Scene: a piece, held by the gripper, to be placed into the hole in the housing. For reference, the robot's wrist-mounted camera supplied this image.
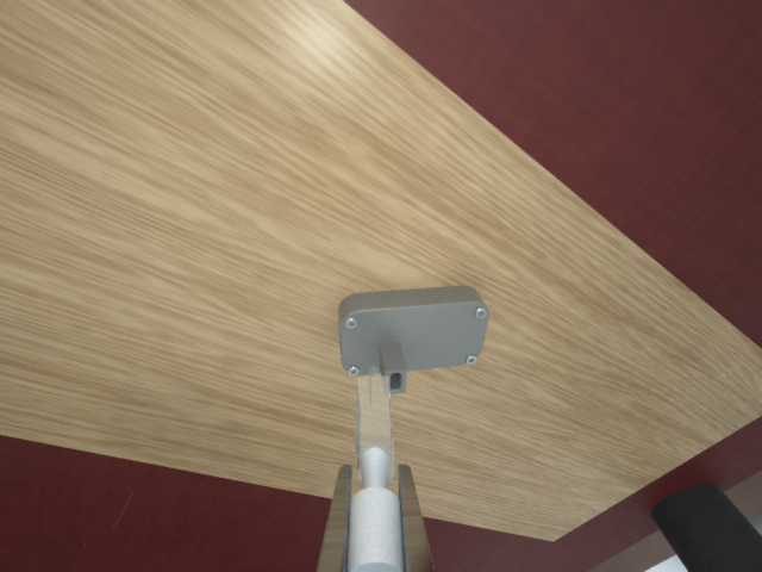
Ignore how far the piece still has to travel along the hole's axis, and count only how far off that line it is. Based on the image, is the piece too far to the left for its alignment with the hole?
Yes
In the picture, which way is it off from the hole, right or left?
left
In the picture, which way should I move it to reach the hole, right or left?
right
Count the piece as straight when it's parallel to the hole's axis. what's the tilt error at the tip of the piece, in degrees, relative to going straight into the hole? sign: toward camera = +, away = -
-3.5°
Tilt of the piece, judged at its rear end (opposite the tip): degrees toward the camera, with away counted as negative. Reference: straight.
3.5°
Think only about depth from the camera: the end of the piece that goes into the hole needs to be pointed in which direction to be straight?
Toward the camera
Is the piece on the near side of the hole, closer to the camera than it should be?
Yes
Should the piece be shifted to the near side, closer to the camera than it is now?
No
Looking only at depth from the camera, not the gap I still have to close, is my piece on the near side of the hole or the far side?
It's on the near side.
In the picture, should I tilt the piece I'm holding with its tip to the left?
Yes
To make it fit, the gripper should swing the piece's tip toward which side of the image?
Left
